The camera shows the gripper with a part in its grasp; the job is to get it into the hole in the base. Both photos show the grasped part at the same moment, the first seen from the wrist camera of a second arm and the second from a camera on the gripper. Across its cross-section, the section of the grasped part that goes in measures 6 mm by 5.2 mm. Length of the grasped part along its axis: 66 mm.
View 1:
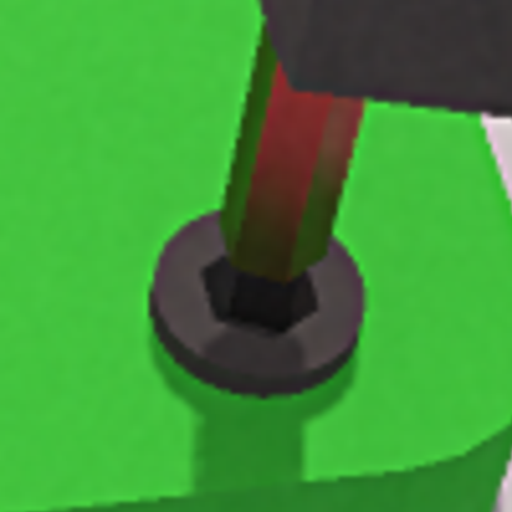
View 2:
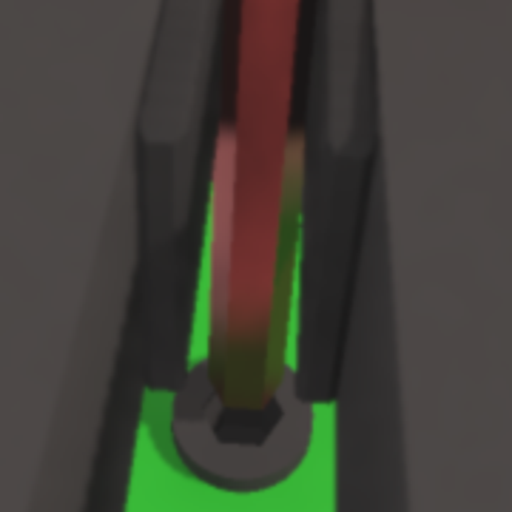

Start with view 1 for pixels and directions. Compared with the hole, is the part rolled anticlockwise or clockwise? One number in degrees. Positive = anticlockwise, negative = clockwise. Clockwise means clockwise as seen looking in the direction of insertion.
0
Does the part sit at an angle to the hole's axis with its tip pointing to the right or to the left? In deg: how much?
0°
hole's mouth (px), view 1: x=259, y=289
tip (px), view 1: x=270, y=243
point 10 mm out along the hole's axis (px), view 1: x=287, y=176
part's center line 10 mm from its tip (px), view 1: x=299, y=126
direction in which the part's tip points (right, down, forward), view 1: [-0.01, 0.60, 0.80]
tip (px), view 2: x=244, y=381
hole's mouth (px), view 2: x=242, y=410
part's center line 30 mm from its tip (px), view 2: x=264, y=99
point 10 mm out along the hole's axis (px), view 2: x=247, y=336
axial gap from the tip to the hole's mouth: 4.2 mm
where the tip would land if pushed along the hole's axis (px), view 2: x=242, y=410
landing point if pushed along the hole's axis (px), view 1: x=259, y=289
